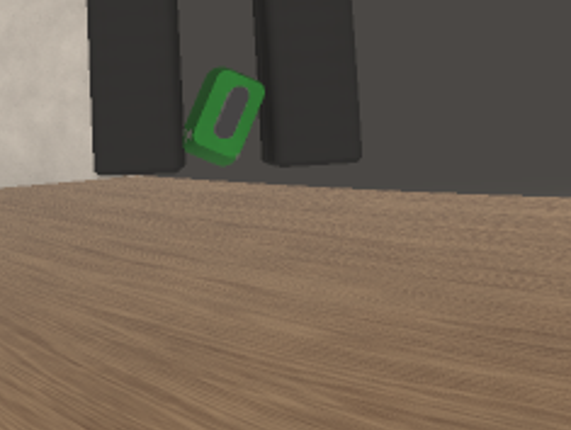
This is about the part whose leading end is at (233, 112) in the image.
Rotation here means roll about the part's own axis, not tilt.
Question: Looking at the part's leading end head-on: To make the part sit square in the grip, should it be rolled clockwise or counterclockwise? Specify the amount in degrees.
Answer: counterclockwise, 26°
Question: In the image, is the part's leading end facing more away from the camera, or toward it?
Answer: toward
